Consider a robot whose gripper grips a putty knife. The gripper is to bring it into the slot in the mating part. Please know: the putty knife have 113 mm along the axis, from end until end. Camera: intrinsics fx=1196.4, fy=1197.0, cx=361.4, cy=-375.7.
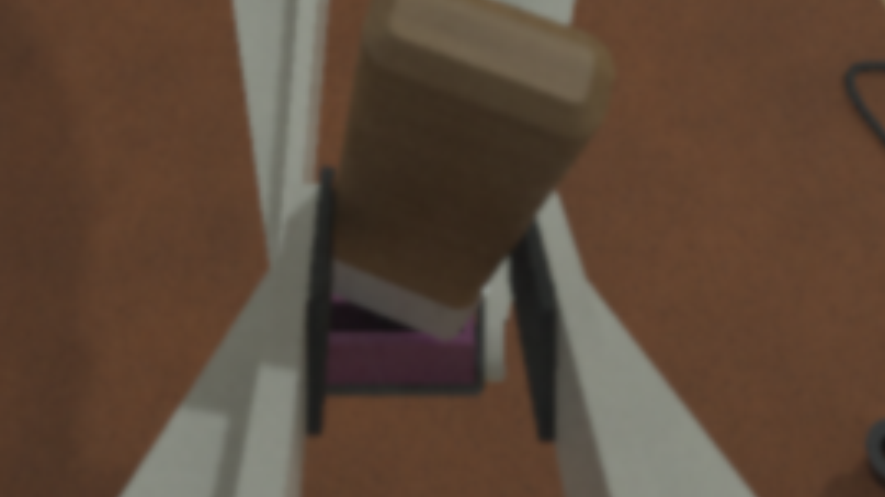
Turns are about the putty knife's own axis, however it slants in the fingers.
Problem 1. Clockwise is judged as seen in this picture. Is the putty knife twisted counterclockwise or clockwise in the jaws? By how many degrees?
19 degrees clockwise
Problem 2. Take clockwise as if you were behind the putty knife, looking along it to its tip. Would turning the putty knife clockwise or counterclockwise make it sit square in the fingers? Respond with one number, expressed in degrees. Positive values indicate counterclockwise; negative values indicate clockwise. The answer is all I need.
19
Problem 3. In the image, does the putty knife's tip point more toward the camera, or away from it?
Away
